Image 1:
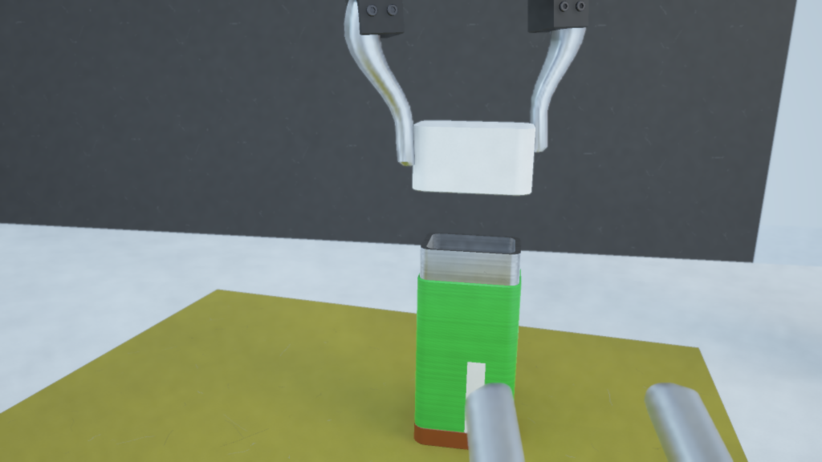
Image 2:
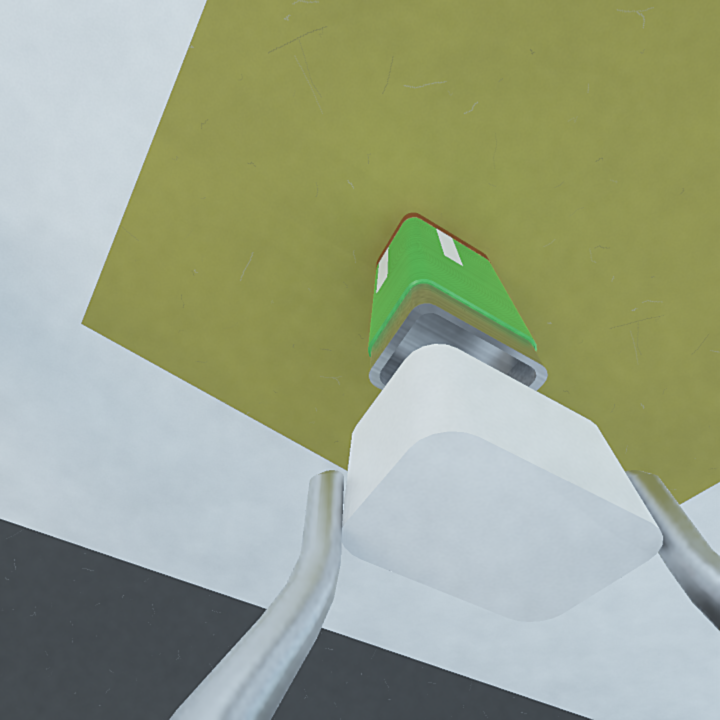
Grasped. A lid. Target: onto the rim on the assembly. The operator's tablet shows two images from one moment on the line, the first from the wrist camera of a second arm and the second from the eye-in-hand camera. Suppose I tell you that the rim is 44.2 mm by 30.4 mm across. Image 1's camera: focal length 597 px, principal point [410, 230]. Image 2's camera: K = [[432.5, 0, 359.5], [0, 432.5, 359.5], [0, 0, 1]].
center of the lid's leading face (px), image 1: [472, 185]
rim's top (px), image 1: [471, 242]
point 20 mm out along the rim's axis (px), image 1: [473, 199]
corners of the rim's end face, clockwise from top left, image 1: [428, 231], [520, 237], [521, 255], [418, 248]
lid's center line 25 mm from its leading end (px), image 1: [474, 129]
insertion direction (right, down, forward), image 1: [-0.02, 0.97, 0.25]
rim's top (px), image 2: [456, 376]
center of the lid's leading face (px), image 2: [472, 440]
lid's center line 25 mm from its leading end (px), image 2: [494, 532]
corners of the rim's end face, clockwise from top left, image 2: [420, 297], [554, 372], [486, 441], [363, 380]
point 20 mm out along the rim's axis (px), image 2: [466, 421]
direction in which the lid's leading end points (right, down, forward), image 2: [0.07, -0.52, 0.85]
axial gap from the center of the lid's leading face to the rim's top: 26.4 mm
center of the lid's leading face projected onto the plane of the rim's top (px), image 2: [458, 377]
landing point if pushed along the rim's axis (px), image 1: [470, 242]
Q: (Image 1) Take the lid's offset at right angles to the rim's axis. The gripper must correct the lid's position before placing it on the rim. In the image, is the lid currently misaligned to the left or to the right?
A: To the left
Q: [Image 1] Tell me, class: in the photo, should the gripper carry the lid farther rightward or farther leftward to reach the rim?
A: It should carry it farther rightward.
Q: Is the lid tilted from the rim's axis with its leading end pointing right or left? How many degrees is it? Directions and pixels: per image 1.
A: 0°
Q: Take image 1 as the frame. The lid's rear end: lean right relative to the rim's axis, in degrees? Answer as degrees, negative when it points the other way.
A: 0
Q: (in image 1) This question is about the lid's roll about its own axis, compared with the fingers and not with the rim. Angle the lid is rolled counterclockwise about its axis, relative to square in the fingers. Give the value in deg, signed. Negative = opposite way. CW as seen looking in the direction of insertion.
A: -29
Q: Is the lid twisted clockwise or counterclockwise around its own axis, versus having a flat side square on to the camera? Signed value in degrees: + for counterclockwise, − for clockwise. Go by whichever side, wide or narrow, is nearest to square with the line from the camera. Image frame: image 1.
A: -3
